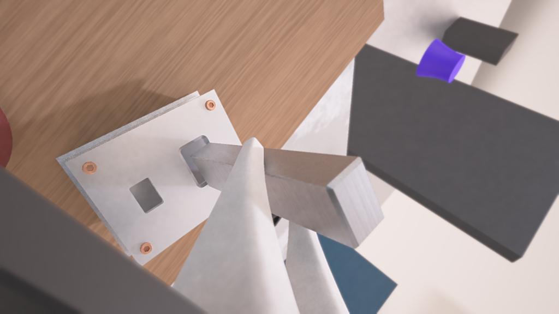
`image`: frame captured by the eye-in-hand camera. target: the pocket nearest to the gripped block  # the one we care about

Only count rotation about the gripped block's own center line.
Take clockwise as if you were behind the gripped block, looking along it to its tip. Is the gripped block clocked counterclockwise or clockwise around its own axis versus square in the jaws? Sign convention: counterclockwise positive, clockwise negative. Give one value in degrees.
-11.7
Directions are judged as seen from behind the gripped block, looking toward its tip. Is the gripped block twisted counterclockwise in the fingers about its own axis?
No
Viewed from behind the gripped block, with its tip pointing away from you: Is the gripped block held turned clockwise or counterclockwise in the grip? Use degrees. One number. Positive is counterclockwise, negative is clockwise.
-11.7
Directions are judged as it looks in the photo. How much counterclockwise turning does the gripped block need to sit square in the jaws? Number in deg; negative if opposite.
+11.7
